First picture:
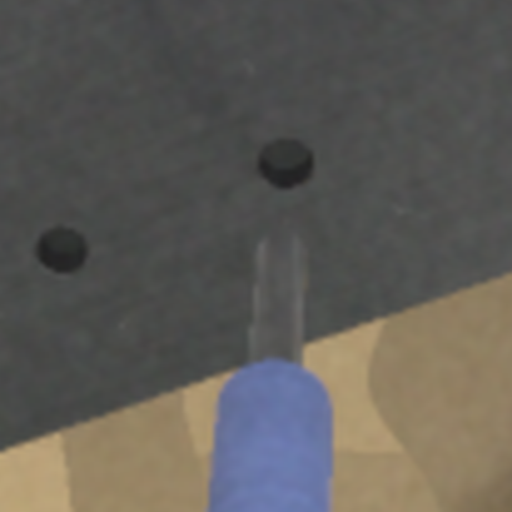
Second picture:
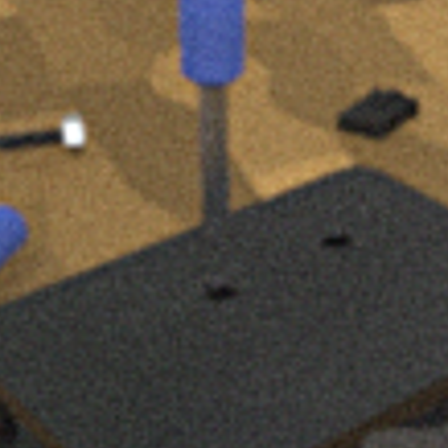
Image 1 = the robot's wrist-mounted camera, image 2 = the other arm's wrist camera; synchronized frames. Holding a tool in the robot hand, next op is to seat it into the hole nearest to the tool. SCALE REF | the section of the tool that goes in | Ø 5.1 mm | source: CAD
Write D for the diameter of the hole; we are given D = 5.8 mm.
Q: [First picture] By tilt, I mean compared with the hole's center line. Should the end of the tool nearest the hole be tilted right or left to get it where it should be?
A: left
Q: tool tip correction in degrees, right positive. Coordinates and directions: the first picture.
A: -2
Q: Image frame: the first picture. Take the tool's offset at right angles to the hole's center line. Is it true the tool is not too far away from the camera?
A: No
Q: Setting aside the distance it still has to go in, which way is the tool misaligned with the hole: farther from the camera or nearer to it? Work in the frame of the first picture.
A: Farther
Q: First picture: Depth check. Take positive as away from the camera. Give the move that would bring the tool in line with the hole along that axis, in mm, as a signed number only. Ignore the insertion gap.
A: -3
